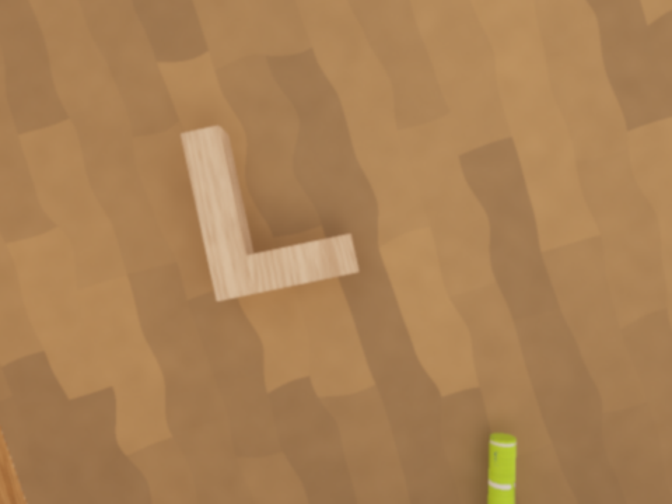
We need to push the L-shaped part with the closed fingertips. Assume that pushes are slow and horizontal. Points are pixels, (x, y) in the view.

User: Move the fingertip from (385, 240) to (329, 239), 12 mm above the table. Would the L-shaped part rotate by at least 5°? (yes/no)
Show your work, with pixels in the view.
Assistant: In the view, it goes mostly left.
The center of mass is at (254, 234).
The push's line passes through the center of mass.
Pushing left, through the center of mass, slides it with almost no turn.
Answer: no
